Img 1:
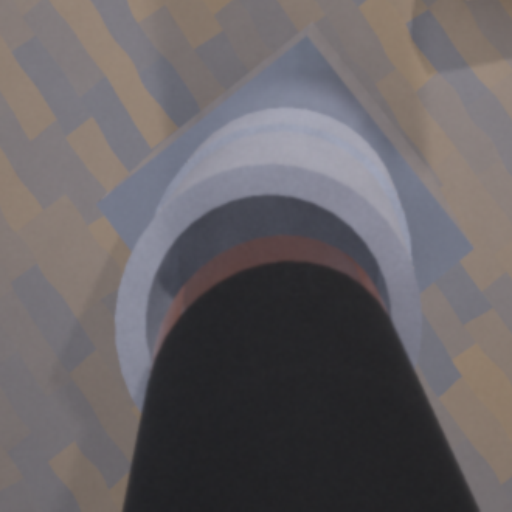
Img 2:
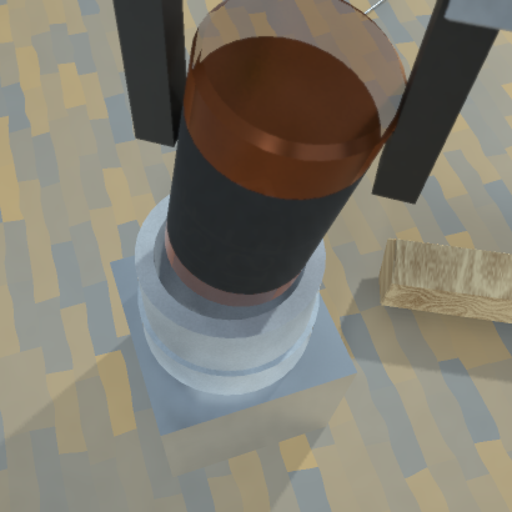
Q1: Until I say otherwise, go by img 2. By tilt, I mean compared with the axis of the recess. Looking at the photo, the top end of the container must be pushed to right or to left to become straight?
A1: left
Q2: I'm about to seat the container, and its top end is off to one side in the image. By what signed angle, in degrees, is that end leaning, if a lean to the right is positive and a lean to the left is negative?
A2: 9°
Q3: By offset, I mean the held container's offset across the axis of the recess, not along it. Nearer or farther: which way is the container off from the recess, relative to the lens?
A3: Nearer
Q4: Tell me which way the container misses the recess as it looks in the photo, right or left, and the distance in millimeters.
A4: Right, 1.3 millimeters
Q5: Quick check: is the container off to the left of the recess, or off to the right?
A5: It's off to the right.
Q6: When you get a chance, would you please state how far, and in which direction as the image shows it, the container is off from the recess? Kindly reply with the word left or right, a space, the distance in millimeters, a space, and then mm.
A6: right 1.3 mm
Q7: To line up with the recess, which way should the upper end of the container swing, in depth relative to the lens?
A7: Away from the lens
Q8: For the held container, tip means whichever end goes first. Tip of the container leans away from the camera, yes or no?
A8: Yes
